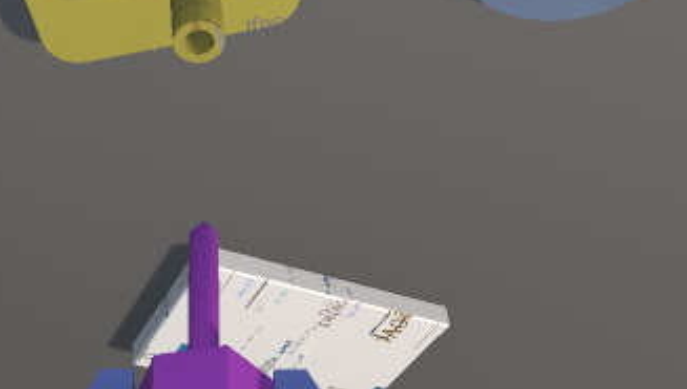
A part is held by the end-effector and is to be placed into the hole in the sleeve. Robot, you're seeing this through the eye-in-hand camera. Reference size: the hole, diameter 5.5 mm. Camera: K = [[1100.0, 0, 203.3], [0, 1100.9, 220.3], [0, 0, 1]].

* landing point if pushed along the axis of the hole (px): (191, 51)
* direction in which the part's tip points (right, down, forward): [0.00, -0.68, 0.74]
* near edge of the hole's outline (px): (198, 30)

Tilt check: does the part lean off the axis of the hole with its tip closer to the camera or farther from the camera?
farther

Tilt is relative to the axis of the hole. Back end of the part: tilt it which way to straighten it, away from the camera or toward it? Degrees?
Away from the camera, 6°

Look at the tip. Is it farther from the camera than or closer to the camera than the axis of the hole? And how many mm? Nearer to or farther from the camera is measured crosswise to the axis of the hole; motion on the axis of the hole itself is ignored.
farther, 2.1 mm

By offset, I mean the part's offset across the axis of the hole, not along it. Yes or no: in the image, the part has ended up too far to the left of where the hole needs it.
Yes

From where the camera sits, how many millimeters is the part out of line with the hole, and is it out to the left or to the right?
1.5 mm, to the left

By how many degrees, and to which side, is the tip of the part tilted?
3° to the right
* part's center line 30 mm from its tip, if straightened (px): (215, 388)
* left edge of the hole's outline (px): (183, 43)
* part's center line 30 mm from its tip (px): (203, 375)
